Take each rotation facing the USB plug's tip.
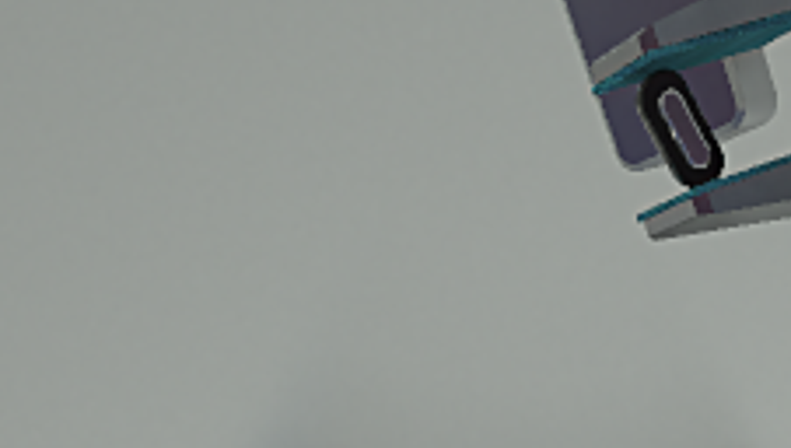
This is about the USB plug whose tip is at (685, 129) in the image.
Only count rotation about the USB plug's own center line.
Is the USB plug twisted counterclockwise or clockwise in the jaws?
Counterclockwise
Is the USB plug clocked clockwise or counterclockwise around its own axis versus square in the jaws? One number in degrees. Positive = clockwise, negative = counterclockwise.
-12
